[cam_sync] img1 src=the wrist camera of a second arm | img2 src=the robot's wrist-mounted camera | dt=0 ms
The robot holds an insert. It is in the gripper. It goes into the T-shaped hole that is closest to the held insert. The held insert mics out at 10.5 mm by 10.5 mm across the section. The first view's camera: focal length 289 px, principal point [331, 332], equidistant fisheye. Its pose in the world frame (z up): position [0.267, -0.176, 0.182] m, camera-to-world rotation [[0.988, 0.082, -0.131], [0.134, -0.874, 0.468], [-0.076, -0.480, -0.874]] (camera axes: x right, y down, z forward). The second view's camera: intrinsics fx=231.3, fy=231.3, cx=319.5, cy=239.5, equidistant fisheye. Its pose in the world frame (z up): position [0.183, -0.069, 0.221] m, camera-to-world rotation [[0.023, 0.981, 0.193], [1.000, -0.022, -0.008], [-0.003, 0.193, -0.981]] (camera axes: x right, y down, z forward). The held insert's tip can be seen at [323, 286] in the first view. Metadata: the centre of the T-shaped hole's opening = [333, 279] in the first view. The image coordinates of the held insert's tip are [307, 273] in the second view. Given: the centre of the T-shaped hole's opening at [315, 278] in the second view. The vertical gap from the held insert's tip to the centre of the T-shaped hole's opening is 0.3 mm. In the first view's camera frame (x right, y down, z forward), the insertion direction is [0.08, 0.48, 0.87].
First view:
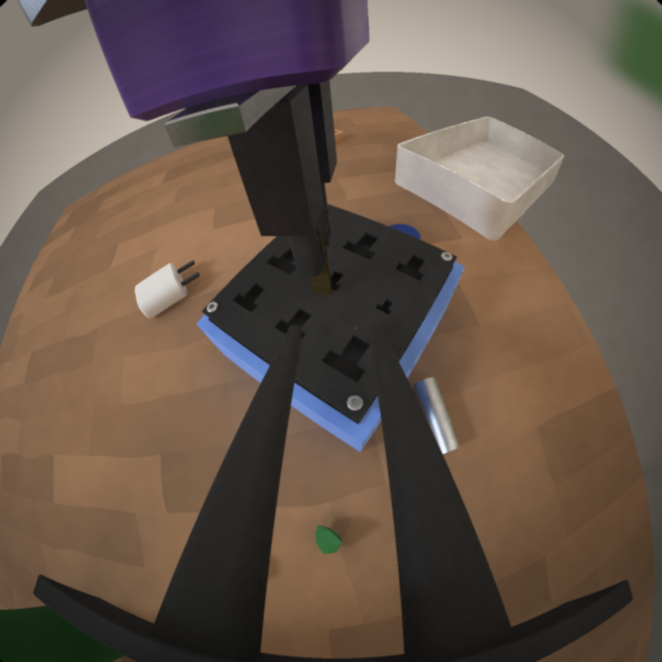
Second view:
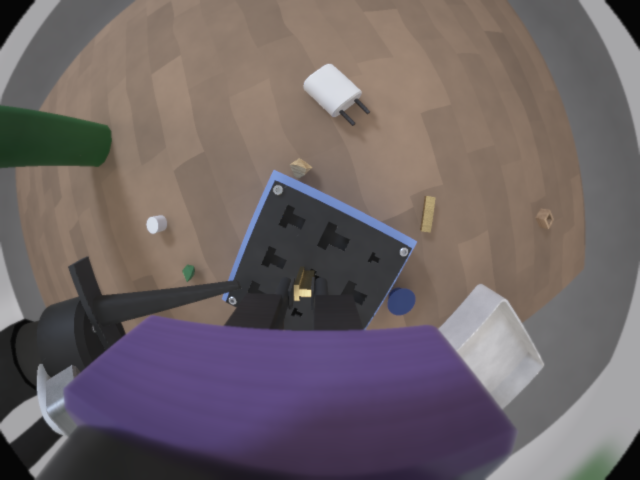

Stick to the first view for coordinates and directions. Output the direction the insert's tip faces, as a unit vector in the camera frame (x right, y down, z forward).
[0.07, 0.45, 0.89]
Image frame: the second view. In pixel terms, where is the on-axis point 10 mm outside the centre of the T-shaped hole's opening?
[314, 283]
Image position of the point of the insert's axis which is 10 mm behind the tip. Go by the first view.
[321, 274]
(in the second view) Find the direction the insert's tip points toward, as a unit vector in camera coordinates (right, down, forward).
[0.03, -0.20, 0.98]
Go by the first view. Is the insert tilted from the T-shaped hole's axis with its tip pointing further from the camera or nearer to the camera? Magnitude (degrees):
2 degrees further
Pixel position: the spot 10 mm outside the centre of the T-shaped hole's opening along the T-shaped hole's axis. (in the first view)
[331, 267]
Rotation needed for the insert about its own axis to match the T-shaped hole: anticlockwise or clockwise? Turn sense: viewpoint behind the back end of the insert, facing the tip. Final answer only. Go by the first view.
clockwise
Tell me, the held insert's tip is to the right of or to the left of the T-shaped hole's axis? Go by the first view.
left
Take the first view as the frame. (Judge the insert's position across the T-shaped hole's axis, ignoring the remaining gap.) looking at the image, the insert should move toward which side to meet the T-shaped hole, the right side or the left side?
the right side
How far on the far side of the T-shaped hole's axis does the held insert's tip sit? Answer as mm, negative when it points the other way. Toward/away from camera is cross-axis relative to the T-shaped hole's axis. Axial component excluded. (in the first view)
-4.3
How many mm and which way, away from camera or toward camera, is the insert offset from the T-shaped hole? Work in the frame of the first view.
4.3 mm toward the camera.
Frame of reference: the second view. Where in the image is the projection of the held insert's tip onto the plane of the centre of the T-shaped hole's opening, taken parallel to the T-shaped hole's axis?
[307, 273]
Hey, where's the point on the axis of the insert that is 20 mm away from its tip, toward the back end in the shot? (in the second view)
[304, 283]
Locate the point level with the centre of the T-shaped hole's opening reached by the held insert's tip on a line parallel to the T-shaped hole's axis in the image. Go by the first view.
[323, 286]
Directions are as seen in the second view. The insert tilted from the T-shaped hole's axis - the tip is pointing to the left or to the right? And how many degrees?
1 degree right
